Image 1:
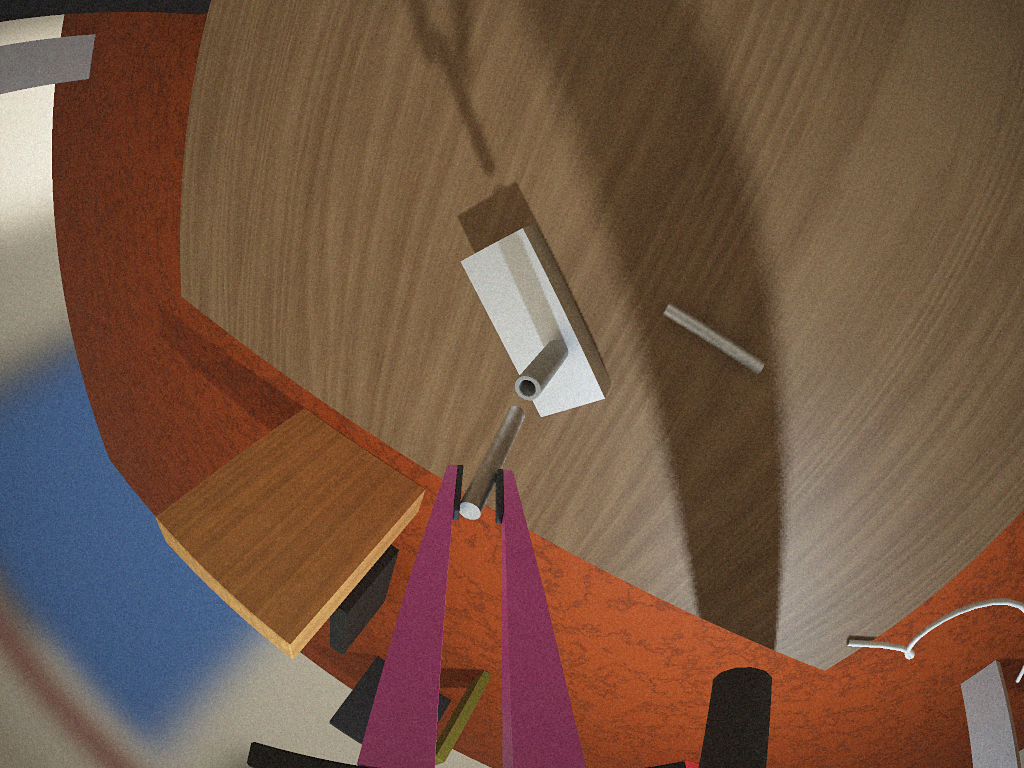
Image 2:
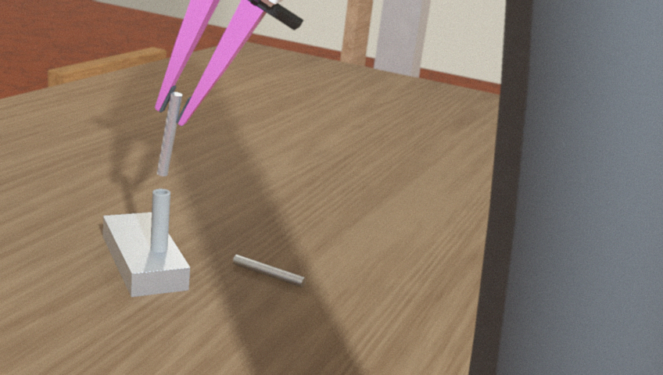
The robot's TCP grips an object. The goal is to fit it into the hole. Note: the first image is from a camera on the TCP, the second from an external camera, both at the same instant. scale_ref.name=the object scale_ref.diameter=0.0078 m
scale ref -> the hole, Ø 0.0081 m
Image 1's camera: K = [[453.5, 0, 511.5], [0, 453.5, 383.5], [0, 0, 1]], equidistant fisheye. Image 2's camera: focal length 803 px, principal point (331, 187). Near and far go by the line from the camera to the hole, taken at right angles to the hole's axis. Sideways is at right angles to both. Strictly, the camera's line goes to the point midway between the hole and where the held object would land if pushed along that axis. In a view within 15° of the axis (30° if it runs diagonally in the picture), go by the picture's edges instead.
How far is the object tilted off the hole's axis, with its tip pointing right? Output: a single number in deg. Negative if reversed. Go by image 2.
-7
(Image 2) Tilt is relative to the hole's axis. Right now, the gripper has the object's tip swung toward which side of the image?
Left
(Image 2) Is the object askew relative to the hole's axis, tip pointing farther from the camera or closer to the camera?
farther
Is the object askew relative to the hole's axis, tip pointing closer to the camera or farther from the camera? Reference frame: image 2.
farther
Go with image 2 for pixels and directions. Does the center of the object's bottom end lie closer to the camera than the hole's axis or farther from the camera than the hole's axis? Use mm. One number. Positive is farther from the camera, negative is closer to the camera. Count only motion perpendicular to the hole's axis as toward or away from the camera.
-5
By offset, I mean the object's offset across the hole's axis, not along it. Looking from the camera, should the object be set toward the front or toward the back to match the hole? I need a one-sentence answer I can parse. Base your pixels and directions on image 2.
It should be set toward the back.
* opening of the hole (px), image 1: (527, 388)
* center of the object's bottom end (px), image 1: (516, 413)
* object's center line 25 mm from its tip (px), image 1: (499, 447)
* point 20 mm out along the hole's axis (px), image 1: (510, 409)
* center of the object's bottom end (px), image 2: (162, 173)
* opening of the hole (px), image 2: (161, 191)
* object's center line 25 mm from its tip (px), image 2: (167, 141)
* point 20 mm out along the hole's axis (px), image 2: (162, 166)
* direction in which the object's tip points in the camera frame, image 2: [-0.24, 0.89, 0.38]
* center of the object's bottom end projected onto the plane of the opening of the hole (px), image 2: (161, 194)
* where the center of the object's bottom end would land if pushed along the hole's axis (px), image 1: (529, 397)
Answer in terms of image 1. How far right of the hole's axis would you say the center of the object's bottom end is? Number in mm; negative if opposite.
3
